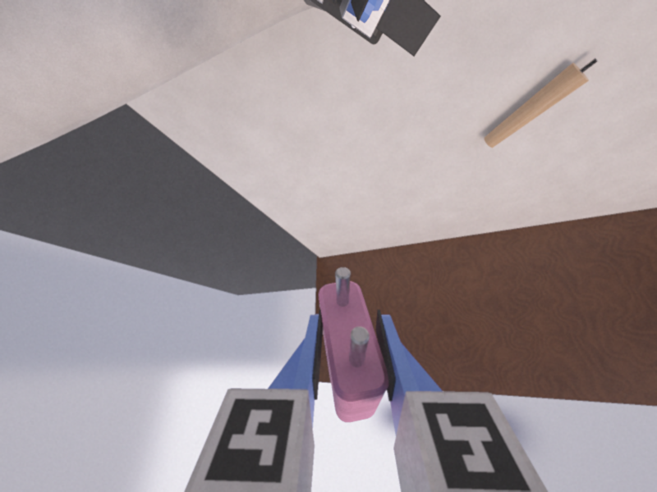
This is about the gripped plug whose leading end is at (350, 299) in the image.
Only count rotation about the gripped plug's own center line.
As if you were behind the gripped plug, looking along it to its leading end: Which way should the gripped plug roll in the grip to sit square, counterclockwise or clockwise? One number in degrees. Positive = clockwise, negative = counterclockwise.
-11
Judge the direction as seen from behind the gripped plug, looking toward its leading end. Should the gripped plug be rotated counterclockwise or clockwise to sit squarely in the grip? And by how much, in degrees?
Counterclockwise, 11°
